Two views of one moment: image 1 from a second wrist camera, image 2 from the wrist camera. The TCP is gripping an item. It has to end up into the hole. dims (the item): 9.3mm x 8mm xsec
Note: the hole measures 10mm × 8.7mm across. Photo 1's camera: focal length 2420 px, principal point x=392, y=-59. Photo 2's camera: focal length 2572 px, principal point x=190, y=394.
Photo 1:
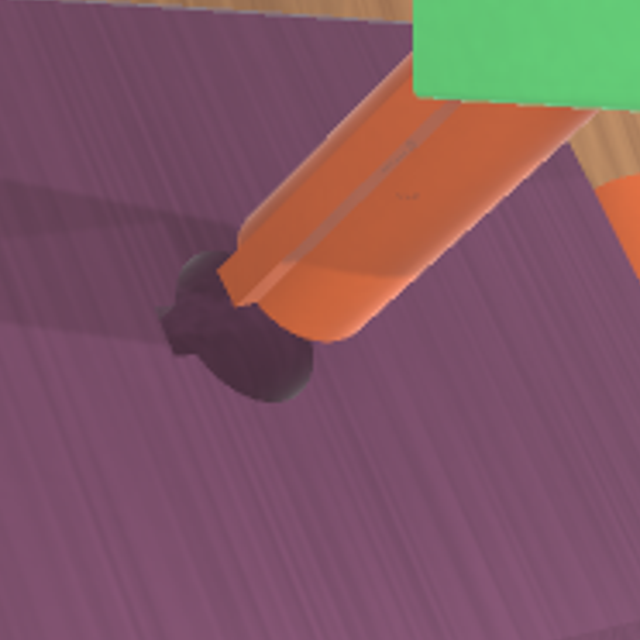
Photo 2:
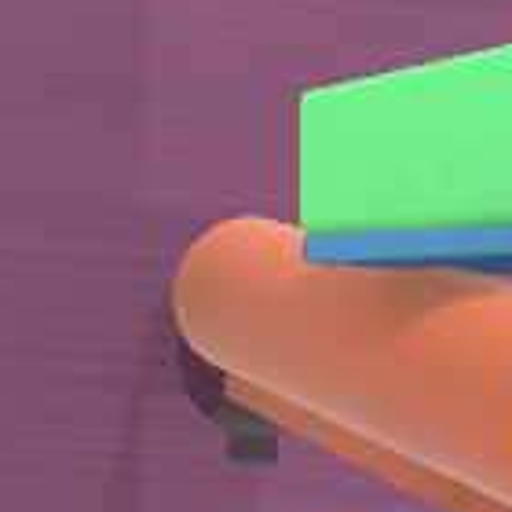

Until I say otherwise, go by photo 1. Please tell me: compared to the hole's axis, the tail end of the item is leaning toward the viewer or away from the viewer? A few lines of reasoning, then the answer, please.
If it were straight, the item would be seen about 53° from end-on
It's seen about 46° from end-on
Its tail end leans 53 - 46 = 7° toward the viewer, so its tip points away from the viewer
So: toward
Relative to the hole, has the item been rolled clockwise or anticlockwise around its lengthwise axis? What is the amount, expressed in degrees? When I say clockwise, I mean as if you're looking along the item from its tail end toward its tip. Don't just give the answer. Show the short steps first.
Across its tip, its midline runs from x=271, y=205 to x=339, y=339
Matched to the hole, that would run from x=275, y=204 to x=335, y=340
So it's rolled about 4° anticlockwise
So: 4° anticlockwise
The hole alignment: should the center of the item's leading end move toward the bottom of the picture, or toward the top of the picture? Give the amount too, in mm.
0.2 mm down
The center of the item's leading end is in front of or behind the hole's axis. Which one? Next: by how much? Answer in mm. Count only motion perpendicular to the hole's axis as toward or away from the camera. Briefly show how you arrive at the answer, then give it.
Photo 1: tip at x=304, y=271, hole at x=245, y=325
Photo 2: tip at x=248, y=295, hole at x=258, y=355
Let g be the gap along the axis, d the offset away from photo 1's camera, and s the offset downward in photo 1
s ≈ -0.2 mm
In photo 1 it looks 4.0 mm out along the axis: 0.78 g + 0.63 d = 4.0
In photo 2 it looks -3.1 mm across the axis (down is positive): -0.95 d - 0.3 s = -3.1
Solving: g = 2.4 mm, d = 3.3 mm
So: 3.3 mm behind
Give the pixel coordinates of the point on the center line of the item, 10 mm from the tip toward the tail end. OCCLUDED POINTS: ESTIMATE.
x=412, y=168
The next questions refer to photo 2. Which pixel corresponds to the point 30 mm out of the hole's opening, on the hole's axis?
x=472, y=345
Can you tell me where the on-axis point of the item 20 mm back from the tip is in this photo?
x=376, y=341
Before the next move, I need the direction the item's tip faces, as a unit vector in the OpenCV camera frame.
[-0.26, -0.14, 0.96]
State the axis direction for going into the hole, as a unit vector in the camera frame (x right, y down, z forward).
[-0.27, 0.00, 0.96]
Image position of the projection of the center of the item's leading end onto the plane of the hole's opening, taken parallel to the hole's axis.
x=234, y=296
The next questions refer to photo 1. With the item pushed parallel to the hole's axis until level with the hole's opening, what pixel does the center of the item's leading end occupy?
x=274, y=296
